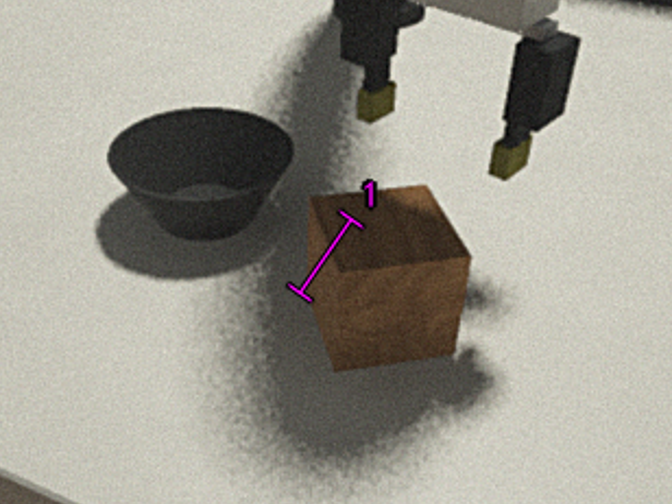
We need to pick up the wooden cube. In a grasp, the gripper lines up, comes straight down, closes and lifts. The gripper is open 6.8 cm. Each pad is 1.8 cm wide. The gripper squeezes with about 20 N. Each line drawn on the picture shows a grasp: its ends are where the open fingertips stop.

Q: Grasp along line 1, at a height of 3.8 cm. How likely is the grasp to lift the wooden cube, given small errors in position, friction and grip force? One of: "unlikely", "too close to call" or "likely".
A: unlikely
